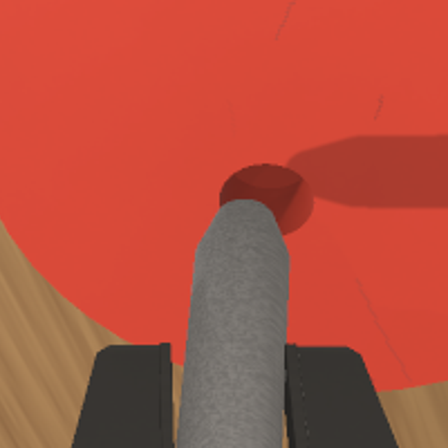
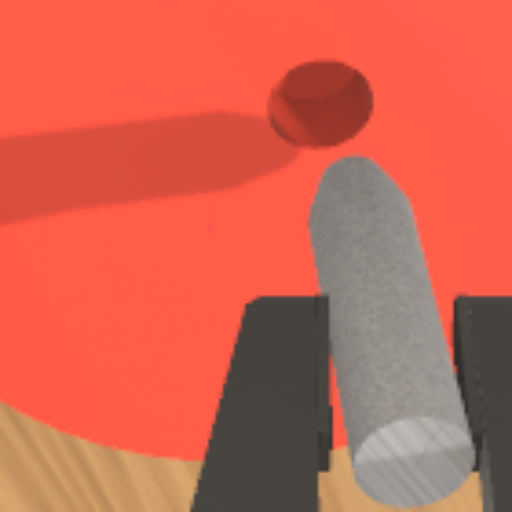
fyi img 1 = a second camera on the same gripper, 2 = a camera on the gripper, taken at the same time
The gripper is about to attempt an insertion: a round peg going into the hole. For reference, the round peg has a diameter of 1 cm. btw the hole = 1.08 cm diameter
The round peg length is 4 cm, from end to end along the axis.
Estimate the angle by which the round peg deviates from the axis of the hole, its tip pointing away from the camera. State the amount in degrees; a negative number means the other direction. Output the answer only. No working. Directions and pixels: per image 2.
2

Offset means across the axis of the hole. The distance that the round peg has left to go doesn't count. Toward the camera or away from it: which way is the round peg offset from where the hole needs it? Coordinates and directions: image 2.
Away

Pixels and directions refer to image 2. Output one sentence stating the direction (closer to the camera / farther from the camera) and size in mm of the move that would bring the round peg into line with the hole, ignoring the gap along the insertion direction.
Move it 4.1 mm closer to the camera.

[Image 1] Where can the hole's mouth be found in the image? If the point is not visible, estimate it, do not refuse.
(266, 201)

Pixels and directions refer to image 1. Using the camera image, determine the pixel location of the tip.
(244, 221)

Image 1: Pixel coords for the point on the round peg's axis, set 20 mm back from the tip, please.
(235, 354)

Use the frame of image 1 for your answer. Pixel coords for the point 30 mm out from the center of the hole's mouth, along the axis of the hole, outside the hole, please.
(254, 391)

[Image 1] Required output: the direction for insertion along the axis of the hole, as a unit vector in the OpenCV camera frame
[0.10, -0.68, 0.73]

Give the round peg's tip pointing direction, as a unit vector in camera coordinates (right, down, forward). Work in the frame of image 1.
[0.09, -0.70, 0.71]

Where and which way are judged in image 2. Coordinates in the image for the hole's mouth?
(320, 105)

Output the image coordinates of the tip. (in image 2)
(352, 182)

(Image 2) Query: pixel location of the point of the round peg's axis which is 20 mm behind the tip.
(380, 310)

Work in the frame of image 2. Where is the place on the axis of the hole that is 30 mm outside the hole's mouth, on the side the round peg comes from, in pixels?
(359, 297)

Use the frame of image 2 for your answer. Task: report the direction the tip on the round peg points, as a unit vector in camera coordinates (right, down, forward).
[-0.10, -0.60, 0.79]

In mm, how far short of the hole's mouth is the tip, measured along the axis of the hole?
8.3 mm

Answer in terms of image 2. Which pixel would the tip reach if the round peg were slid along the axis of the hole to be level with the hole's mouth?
(341, 134)

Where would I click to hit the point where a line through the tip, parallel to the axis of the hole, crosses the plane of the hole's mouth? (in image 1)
(248, 174)

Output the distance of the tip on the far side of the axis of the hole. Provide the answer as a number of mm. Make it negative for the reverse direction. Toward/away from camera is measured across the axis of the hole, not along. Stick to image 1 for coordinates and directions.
-3.8

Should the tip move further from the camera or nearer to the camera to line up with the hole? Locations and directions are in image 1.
further
